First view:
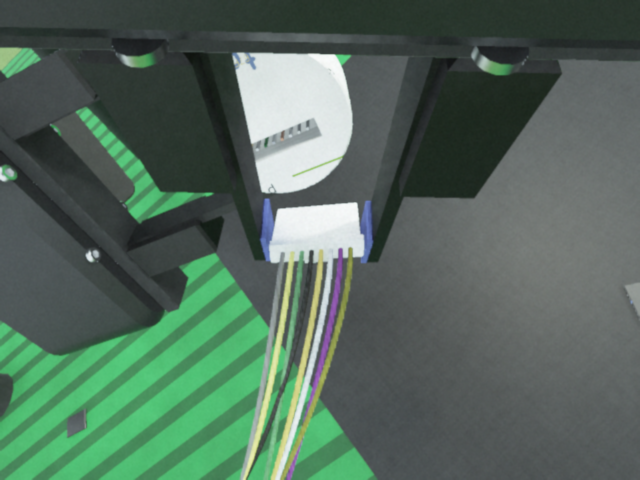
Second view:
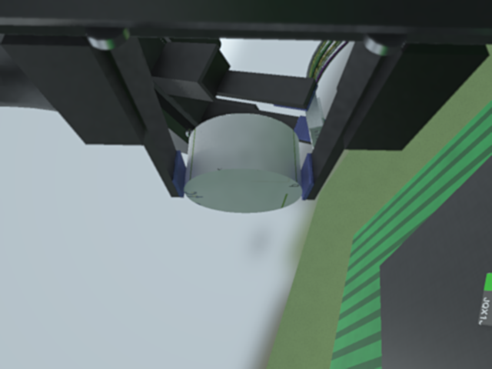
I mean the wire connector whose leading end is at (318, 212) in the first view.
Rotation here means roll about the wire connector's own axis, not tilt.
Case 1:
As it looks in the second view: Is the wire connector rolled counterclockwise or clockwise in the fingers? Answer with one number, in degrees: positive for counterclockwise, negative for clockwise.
-7.1
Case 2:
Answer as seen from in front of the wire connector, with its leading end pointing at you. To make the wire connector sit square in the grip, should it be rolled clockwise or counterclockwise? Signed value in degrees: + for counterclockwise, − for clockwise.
7.1
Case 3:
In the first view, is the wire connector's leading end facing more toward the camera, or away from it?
Away
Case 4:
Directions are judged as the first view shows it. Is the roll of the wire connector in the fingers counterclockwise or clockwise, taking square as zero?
Counterclockwise
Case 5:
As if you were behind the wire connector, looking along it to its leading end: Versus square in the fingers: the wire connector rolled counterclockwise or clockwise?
Counterclockwise
